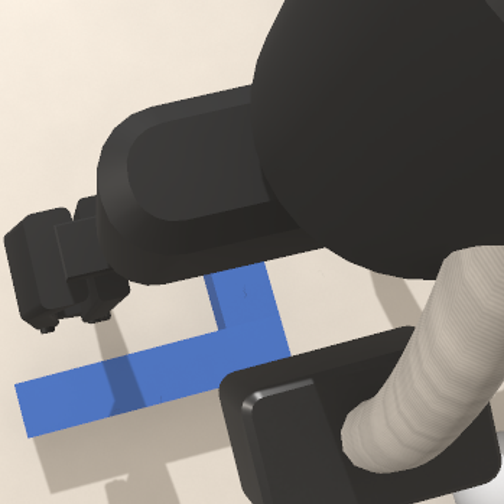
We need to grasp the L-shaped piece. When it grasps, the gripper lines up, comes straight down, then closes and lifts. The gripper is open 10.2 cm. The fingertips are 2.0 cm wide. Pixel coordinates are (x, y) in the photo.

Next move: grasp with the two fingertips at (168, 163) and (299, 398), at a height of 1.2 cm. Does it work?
Yes.
